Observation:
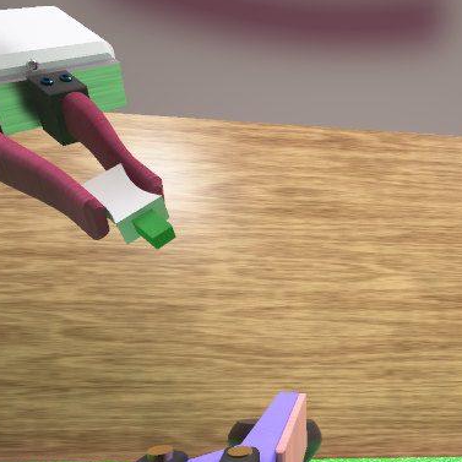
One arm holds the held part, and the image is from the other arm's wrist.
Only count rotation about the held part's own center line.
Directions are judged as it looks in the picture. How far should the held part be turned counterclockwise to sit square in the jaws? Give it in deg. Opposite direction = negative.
-12
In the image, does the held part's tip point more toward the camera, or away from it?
Toward
